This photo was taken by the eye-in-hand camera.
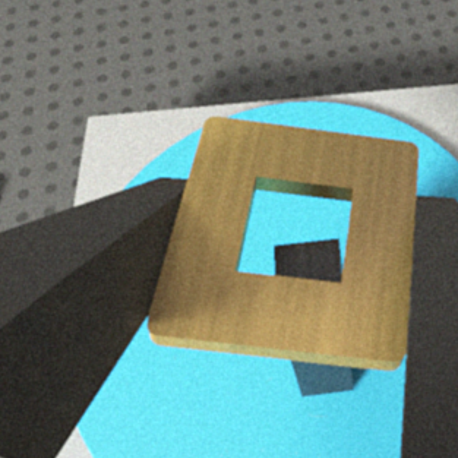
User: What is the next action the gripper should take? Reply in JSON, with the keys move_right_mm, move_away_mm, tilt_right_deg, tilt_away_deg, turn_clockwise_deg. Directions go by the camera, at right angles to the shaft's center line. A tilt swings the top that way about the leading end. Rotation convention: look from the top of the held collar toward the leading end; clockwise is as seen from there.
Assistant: {"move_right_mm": 1.0, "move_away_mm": -3.5, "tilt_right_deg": -6, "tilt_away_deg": 1, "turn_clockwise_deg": -11}
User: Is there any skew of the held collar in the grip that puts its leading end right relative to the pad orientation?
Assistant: no
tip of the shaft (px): [308, 273]
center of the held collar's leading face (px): [296, 240]
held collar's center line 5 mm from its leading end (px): [297, 228]
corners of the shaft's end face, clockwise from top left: [273, 245], [339, 237], [344, 302], [274, 310]
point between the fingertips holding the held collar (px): [306, 214]
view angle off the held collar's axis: 25°
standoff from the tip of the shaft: 0.0073 m
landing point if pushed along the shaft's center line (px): [299, 256]
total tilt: 7°
